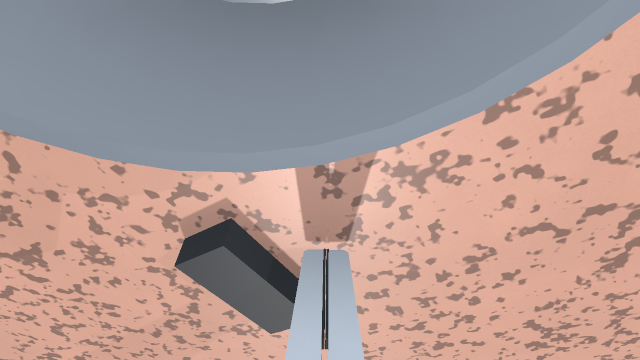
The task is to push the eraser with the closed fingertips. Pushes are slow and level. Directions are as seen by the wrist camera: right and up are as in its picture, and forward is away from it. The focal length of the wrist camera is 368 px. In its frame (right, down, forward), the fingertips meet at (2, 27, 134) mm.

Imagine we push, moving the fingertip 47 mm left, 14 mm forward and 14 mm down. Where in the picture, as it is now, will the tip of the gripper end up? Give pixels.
(208, 282)

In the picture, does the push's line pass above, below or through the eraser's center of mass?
Above it

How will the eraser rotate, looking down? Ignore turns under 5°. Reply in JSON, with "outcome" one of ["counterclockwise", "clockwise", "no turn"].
{"outcome": "counterclockwise"}

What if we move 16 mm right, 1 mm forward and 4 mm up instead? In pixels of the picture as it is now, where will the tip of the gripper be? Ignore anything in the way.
(368, 243)

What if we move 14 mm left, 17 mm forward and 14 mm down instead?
(291, 280)

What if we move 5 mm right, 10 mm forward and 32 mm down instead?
(337, 331)

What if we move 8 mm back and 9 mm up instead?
(326, 234)

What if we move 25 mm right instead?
(394, 254)

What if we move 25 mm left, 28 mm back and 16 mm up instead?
(242, 219)
